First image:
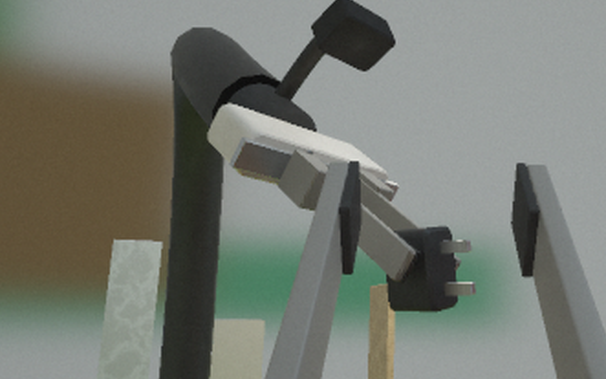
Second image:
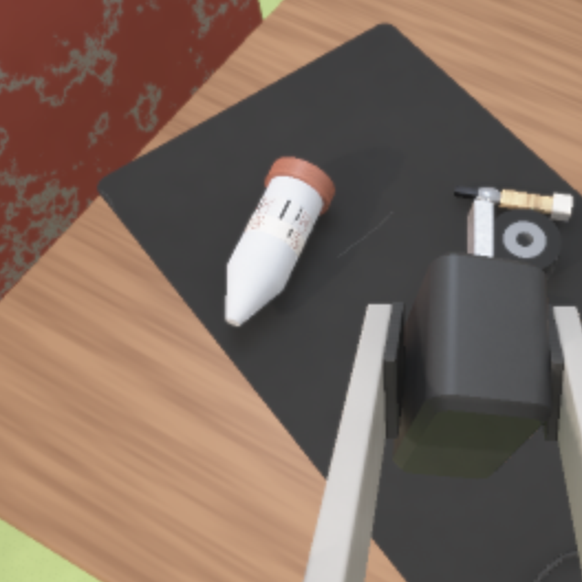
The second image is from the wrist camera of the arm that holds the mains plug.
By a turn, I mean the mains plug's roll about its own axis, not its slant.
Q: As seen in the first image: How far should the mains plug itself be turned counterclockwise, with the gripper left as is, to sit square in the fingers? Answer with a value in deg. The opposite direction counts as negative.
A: -13.3
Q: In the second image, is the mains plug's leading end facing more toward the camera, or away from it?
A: away
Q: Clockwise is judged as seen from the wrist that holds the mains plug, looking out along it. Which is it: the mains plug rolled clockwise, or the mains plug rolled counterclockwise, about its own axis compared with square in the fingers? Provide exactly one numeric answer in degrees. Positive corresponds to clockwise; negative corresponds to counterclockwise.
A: 13.3
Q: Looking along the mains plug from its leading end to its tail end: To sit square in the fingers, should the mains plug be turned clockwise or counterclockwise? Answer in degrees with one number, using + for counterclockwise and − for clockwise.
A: -13.3
